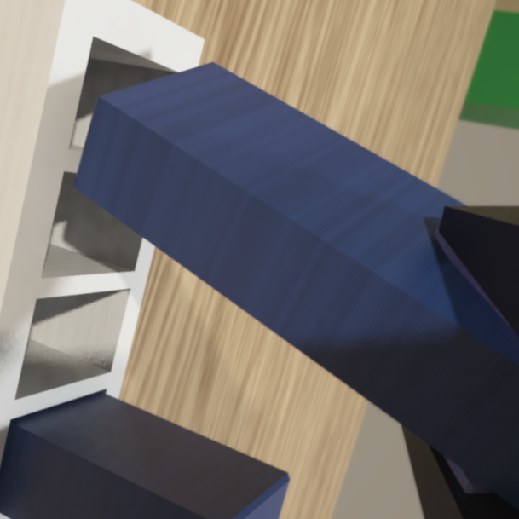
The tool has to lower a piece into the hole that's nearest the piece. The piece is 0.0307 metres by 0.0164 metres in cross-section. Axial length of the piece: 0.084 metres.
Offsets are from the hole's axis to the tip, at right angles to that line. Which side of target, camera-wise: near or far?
Near.
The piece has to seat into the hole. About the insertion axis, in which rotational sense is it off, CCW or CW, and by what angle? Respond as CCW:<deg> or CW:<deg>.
CCW:22
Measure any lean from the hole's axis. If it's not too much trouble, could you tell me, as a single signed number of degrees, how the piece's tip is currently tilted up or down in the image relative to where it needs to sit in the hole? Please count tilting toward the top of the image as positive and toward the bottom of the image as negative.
+18°
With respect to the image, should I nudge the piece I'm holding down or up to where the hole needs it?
up
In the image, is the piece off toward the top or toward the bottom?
Bottom
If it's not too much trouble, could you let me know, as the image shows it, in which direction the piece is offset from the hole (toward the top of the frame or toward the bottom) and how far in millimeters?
Toward the bottom of the frame, 1.5 mm
